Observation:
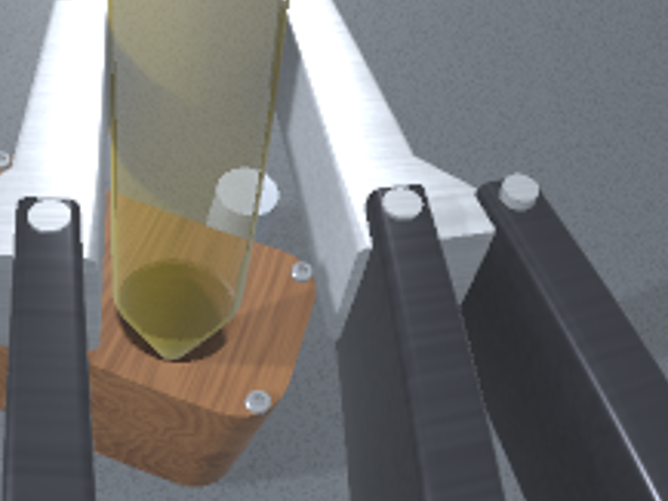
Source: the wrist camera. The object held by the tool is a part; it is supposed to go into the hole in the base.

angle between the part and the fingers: 90 degrees

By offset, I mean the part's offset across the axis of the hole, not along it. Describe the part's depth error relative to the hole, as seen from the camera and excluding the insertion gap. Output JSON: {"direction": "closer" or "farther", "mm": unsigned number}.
{"direction": "closer", "mm": 11.2}

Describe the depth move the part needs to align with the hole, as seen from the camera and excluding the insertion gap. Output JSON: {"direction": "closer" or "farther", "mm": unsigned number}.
{"direction": "farther", "mm": 11.2}
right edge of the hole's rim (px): (235, 324)
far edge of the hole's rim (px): (193, 264)
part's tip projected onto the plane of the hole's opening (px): (171, 348)

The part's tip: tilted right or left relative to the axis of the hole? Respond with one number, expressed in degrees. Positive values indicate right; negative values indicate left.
7
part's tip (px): (172, 347)

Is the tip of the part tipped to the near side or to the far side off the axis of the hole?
near side

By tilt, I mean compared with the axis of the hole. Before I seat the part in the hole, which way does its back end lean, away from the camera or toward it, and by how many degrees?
Away from the camera, by 4 degrees.
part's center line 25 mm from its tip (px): (177, 287)
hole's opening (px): (178, 309)
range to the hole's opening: 19.2 cm
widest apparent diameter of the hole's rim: 118 px
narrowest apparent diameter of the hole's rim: 98 px
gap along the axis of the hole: 0.6 mm
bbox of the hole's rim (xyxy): [118, 261, 237, 361]
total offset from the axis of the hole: 11.3 mm
